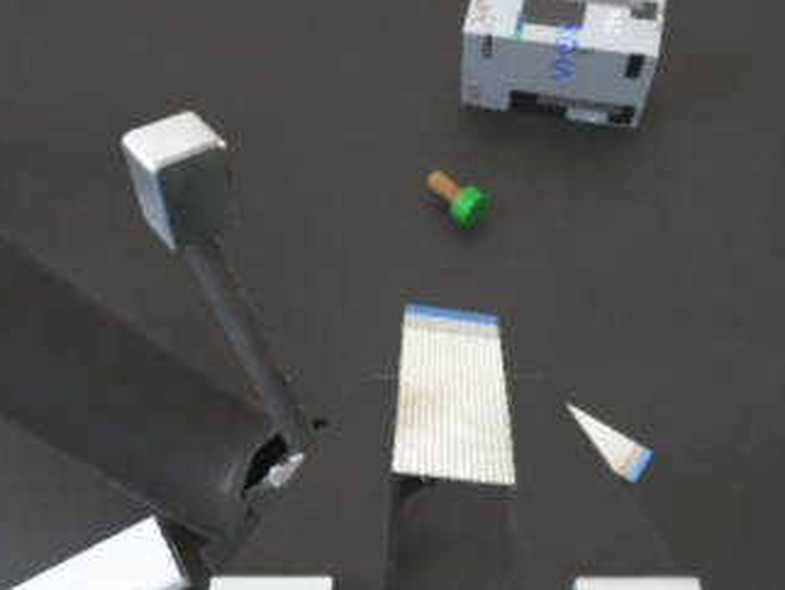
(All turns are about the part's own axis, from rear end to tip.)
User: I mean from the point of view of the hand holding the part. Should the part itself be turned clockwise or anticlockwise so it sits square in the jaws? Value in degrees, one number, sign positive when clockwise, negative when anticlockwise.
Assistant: -9
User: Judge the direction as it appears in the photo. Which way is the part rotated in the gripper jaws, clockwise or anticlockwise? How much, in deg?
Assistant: Clockwise, 9°
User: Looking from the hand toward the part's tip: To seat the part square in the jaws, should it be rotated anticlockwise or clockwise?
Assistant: Anticlockwise
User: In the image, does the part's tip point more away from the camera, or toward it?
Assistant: Away
